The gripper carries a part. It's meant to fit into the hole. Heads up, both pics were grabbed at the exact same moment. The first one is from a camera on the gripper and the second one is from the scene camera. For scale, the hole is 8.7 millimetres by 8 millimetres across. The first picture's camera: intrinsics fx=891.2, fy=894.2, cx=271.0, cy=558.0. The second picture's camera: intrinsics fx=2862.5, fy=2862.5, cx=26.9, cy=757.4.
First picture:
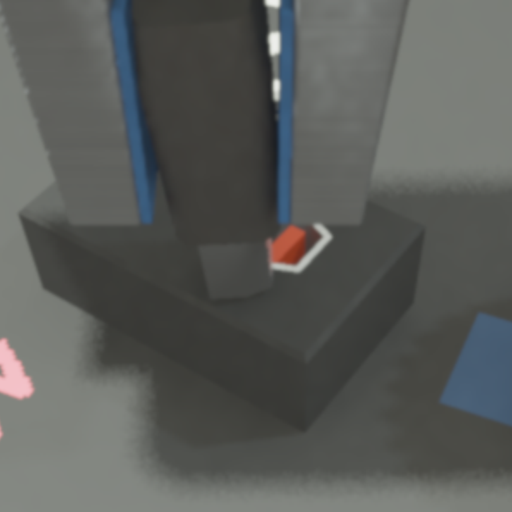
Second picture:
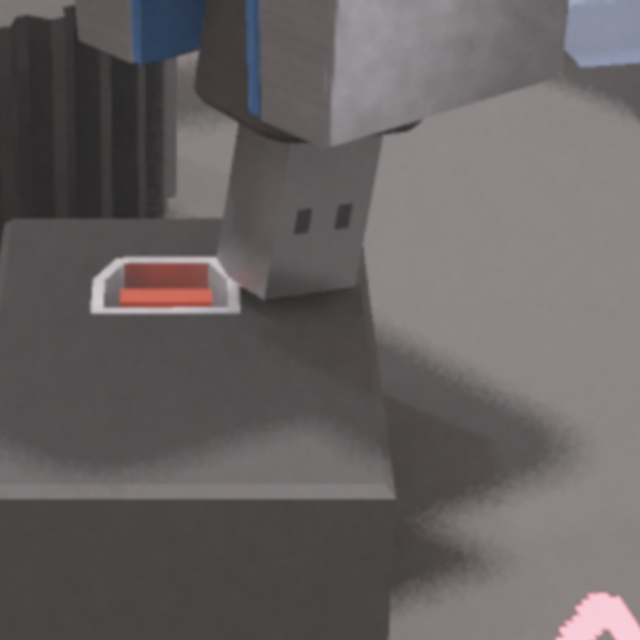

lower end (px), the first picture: [241, 270]
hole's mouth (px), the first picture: [283, 238]
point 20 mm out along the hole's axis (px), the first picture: [281, 84]
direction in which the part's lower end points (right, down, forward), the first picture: [0.08, 0.36, 0.93]
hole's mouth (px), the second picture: [165, 285]
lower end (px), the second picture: [278, 276]
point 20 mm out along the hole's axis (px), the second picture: [165, 7]
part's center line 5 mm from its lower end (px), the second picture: [289, 209]
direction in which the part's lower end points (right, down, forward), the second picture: [-0.12, 0.85, 0.52]
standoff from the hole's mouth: 0.8 mm
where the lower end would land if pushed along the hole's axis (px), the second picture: [277, 288]
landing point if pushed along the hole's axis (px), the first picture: [242, 275]
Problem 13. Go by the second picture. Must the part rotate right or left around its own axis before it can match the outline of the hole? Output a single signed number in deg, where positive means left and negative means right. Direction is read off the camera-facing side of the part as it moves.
+35
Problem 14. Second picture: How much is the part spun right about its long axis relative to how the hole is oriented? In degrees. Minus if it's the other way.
+35
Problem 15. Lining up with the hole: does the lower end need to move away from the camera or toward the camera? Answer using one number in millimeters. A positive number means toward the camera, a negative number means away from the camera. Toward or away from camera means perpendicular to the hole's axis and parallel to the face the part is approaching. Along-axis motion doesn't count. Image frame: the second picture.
-0.4
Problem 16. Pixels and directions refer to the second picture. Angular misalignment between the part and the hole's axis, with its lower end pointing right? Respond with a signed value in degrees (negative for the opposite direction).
-8
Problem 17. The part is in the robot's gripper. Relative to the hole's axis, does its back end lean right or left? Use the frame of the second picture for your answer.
right
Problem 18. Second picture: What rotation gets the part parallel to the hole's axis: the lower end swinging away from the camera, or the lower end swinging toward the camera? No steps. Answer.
away
